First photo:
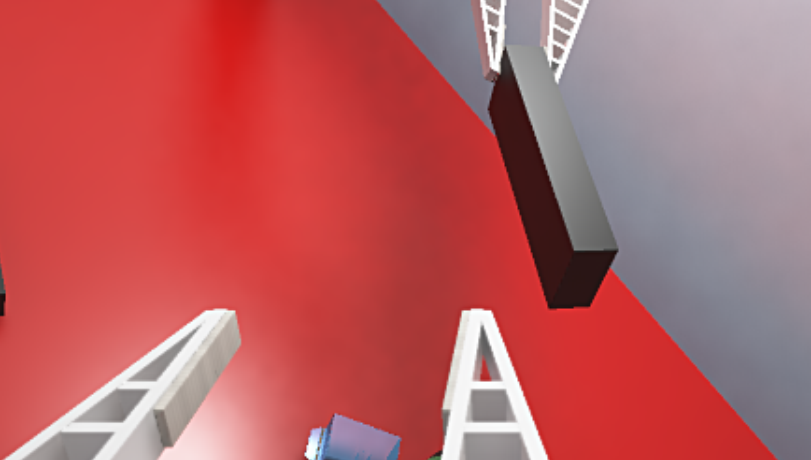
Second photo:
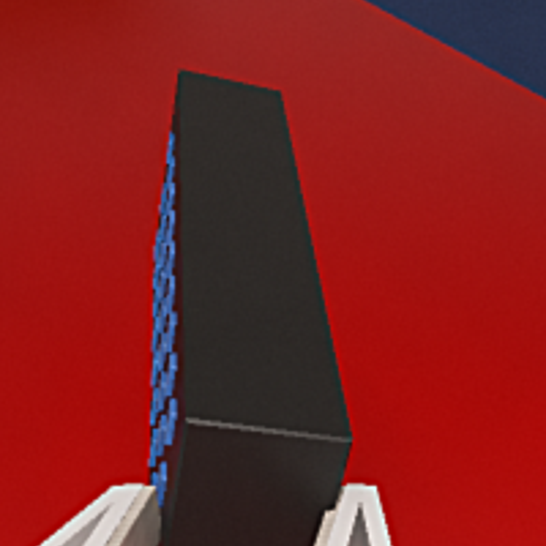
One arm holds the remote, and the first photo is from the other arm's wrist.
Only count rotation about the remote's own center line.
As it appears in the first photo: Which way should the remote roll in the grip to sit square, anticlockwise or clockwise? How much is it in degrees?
Clockwise, 17°
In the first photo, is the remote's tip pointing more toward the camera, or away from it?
Toward
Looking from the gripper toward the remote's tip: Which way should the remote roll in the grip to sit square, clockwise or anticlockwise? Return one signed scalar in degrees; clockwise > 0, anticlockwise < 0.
-17
